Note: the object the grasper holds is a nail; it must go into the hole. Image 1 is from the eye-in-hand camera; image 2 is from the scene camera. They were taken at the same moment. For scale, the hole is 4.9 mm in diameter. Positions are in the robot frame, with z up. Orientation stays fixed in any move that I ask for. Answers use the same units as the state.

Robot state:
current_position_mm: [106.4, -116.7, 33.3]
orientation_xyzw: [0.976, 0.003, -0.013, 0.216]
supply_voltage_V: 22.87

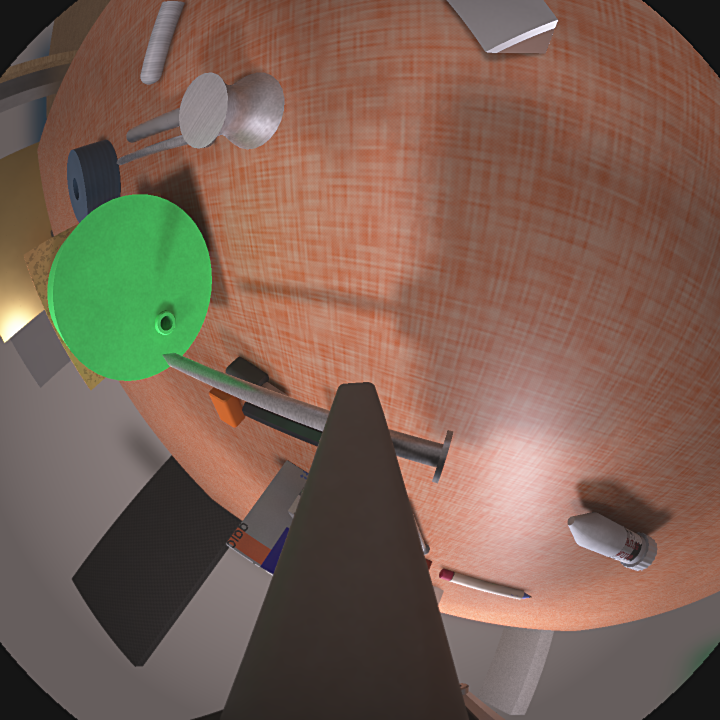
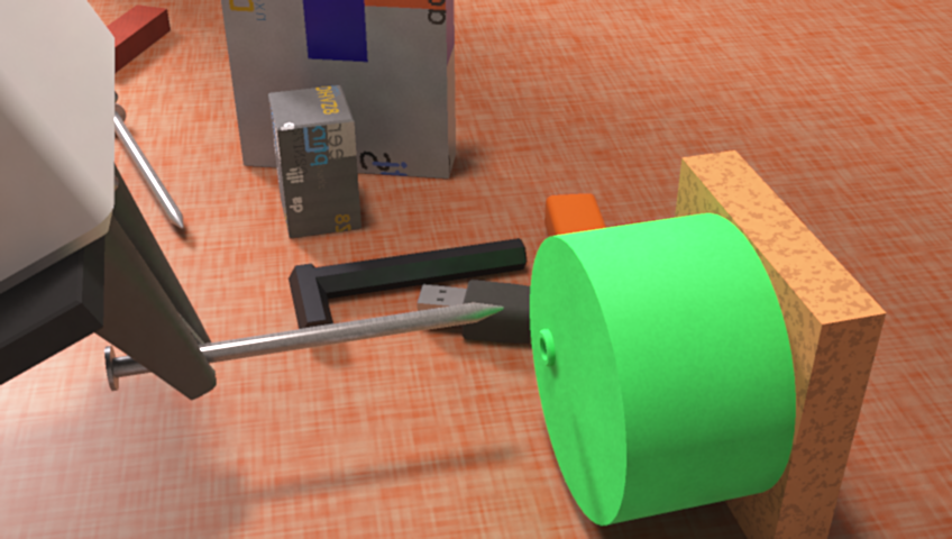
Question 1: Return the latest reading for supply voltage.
22.87 V

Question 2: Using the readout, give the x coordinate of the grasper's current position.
106.4
